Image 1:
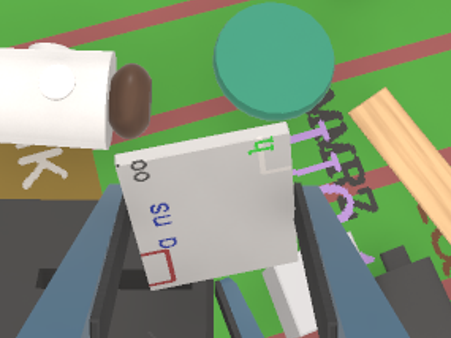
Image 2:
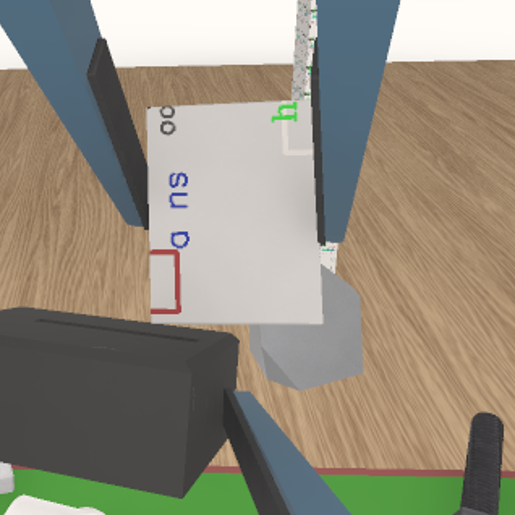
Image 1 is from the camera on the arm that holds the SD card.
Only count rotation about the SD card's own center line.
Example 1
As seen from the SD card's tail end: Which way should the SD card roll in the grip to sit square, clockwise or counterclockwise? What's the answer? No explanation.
Clockwise
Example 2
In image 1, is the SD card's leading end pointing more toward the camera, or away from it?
Away
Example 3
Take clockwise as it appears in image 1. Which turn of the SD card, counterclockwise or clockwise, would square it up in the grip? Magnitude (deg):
Clockwise, 9°
